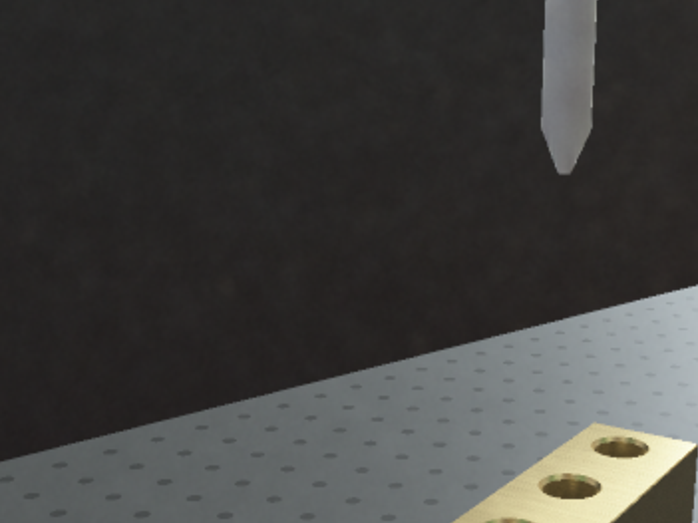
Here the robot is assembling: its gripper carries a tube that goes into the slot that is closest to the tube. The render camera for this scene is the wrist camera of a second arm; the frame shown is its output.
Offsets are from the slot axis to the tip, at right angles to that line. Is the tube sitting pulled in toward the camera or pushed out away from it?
Pushed out away from the camera, 4.0 mm.
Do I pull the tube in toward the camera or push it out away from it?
Pull it in toward the camera, 4.0 mm.
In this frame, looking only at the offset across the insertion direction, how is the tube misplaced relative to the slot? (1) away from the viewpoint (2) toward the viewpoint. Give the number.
1
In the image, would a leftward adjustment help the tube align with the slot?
No
